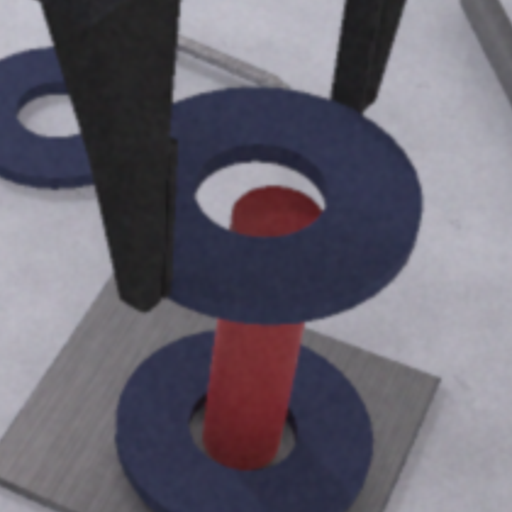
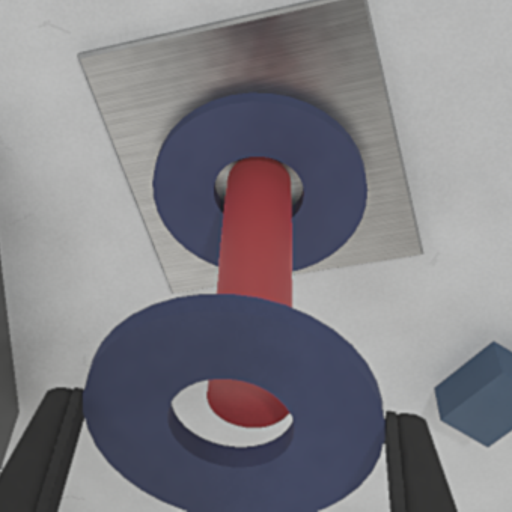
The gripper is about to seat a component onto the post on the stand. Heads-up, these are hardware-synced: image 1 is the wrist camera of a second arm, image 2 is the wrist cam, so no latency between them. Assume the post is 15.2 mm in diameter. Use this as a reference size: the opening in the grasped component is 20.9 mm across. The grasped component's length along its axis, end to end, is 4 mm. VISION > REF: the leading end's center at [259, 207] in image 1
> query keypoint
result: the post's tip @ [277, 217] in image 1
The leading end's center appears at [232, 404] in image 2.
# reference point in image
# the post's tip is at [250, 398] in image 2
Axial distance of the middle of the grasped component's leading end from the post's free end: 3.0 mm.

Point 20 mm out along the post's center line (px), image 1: [293, 124]
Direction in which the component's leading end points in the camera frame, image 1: [0.08, 0.65, 0.75]
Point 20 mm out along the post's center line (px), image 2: [245, 507]
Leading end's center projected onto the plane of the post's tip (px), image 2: [233, 389]
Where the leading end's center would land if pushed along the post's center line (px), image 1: [257, 220]

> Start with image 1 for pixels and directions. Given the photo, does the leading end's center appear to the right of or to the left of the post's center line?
Left

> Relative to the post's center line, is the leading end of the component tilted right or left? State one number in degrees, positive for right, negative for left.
+2

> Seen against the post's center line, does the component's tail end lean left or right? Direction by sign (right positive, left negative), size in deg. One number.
-2

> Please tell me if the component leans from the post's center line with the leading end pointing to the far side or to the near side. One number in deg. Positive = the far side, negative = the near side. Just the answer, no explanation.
+1

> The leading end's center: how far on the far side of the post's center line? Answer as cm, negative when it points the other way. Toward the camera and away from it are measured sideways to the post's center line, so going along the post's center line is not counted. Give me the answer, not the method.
-0.14
